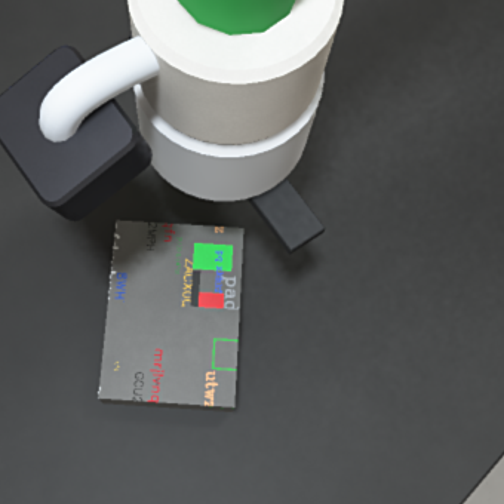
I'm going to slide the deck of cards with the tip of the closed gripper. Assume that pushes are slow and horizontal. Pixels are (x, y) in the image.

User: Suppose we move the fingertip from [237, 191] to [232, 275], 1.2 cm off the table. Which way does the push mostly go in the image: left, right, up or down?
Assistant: down

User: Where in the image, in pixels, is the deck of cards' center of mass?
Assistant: [173, 315]

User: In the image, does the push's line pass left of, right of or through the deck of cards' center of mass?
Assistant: Right of it

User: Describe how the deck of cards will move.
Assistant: It slides, and turns clockwise by about 20° (seen from above).
